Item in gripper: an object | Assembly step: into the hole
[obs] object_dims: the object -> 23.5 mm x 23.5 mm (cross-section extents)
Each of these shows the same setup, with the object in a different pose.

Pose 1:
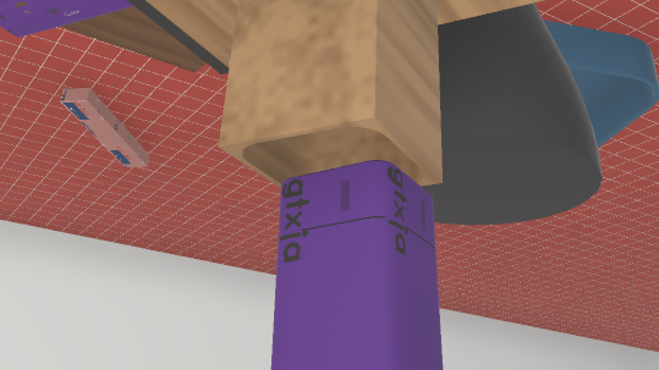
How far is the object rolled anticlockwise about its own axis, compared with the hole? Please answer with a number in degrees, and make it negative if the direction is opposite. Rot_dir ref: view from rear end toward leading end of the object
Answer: 1.8

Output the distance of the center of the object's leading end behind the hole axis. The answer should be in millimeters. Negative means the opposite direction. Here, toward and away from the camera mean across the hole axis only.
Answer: 7.8

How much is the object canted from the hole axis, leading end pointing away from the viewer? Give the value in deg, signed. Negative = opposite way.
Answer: 1.1

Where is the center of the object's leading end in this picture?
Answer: (358, 190)

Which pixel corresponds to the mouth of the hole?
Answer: (334, 165)

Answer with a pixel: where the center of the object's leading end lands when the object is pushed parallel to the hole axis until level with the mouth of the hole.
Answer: (358, 182)

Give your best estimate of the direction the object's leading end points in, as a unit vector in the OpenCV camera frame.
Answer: [0.00, -0.82, 0.57]

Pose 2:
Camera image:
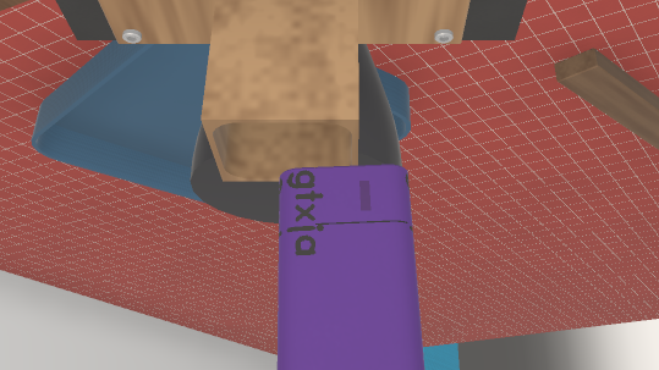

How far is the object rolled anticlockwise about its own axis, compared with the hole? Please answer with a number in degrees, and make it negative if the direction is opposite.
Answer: 0.0

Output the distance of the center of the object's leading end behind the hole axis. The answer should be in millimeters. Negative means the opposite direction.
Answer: -10.7

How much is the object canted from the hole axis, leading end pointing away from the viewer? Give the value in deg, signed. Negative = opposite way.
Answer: -0.8

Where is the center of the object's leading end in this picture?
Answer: (344, 189)

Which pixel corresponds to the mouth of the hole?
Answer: (285, 152)

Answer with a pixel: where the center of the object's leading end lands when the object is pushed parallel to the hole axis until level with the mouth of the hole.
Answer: (344, 131)

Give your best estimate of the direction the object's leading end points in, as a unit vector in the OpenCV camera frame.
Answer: [-0.04, -0.83, 0.55]

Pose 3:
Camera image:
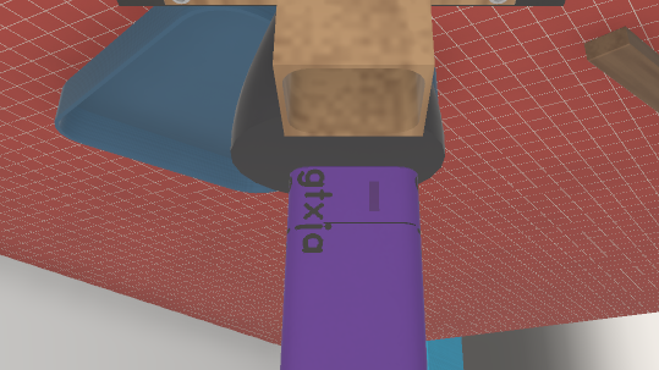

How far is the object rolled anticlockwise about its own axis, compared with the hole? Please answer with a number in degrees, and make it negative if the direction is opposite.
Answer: 0.0

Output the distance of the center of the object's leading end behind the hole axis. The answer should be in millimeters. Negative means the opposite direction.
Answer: 0.0

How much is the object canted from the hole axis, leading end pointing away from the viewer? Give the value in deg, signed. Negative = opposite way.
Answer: 0.0

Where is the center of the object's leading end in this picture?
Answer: (353, 190)

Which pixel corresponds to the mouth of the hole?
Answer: (353, 103)

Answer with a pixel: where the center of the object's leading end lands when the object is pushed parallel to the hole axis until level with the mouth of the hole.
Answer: (353, 103)

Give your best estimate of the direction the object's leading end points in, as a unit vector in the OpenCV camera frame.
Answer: [0.00, -0.82, 0.57]

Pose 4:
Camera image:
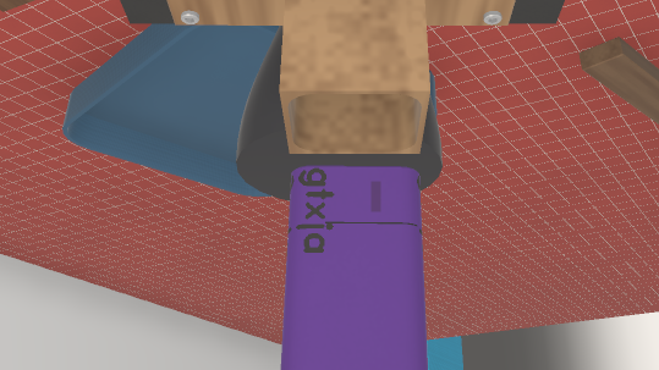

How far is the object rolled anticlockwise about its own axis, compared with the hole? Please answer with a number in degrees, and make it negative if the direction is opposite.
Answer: -0.5

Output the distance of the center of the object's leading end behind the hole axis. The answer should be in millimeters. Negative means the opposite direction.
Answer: -12.6

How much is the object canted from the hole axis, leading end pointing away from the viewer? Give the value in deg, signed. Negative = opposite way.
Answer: -0.7

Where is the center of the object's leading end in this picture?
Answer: (355, 189)

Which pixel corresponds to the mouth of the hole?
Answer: (354, 124)

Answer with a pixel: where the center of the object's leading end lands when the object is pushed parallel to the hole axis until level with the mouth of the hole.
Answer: (355, 97)

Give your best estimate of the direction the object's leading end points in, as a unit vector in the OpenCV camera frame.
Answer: [0.01, -0.83, 0.55]

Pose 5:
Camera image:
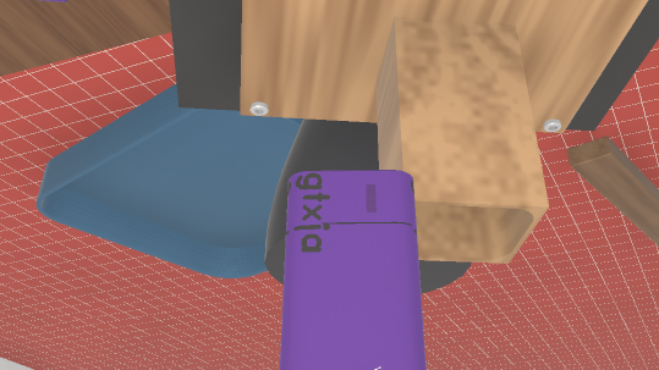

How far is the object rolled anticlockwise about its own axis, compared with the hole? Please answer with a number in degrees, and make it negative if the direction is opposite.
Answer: 7.1

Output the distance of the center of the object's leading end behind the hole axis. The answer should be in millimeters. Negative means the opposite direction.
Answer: -26.2

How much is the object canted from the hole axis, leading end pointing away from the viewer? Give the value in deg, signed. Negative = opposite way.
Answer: 0.4

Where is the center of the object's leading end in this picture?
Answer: (351, 198)

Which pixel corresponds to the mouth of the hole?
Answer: (460, 234)

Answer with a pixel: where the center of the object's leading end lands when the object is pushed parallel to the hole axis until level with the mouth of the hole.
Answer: (350, 184)

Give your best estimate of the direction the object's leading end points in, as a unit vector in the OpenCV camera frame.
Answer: [-0.01, -0.77, 0.64]

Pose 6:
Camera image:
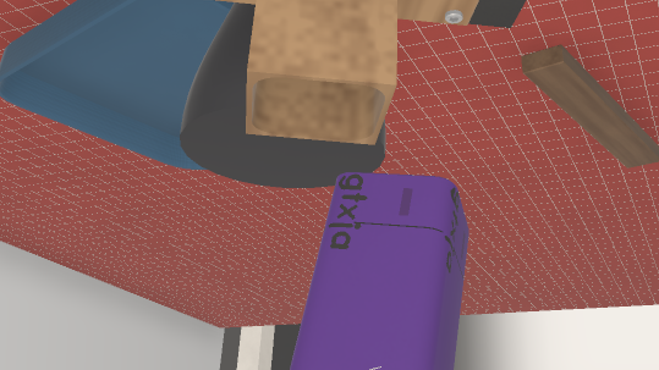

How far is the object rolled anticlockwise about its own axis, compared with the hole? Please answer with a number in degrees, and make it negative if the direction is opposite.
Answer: 22.1

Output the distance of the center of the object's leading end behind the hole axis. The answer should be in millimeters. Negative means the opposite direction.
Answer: -7.1

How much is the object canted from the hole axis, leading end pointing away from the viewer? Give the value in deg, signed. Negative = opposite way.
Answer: 8.2

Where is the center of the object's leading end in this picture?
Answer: (404, 205)

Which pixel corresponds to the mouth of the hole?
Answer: (316, 111)

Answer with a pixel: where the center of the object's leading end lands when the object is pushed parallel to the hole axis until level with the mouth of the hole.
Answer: (404, 99)

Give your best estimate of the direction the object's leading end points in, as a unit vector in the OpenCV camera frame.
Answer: [0.20, -0.74, 0.65]
